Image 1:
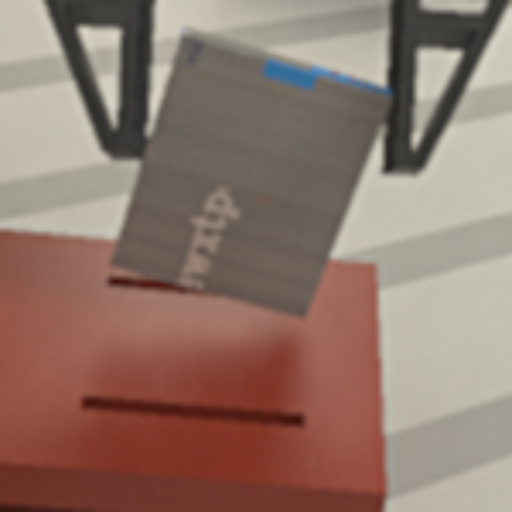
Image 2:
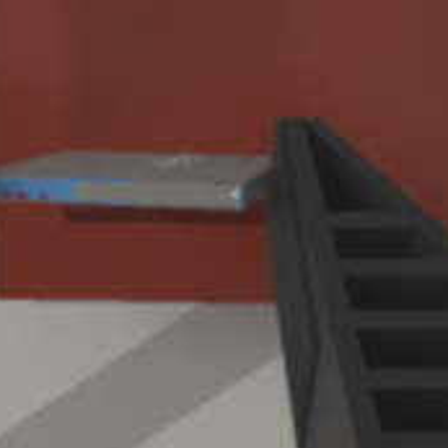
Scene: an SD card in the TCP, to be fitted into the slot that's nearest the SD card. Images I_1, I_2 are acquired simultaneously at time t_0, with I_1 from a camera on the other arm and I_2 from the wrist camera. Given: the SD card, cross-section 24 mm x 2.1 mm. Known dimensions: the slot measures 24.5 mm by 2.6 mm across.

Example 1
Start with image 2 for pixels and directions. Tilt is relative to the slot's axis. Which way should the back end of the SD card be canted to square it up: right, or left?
It should be canted right.

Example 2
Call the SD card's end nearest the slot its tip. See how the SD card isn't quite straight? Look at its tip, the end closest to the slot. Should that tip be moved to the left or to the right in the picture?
Left

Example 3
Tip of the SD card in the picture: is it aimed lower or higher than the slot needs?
lower

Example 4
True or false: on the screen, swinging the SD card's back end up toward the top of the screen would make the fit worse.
True

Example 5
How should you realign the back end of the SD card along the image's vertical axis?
Tilt it down

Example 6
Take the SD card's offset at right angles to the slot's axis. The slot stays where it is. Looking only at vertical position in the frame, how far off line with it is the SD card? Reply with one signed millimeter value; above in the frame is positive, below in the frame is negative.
+5.9 mm
